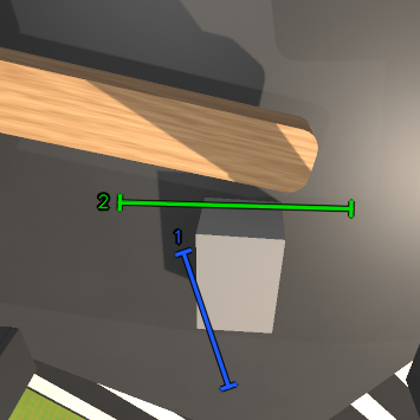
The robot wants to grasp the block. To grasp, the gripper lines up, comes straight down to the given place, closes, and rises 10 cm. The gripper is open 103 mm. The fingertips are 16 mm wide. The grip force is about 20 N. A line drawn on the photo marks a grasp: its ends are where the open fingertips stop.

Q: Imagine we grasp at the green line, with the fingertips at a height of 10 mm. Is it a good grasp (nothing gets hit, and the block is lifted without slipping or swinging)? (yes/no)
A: yes
